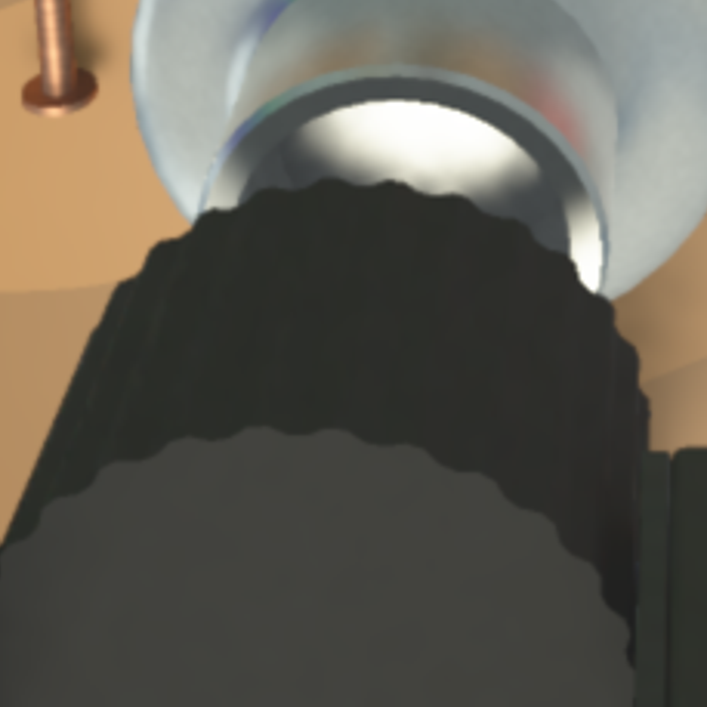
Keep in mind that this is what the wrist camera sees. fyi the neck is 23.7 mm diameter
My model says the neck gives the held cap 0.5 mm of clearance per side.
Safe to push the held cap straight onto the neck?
Yes. It's lined up and straight, so guide it straight on.
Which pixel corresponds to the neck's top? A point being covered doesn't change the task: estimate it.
[401, 250]
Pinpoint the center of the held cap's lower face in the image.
[365, 423]
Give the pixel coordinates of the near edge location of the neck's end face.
[438, 80]
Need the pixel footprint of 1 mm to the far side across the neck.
14.9
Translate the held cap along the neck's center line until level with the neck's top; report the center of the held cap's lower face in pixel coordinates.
[401, 255]
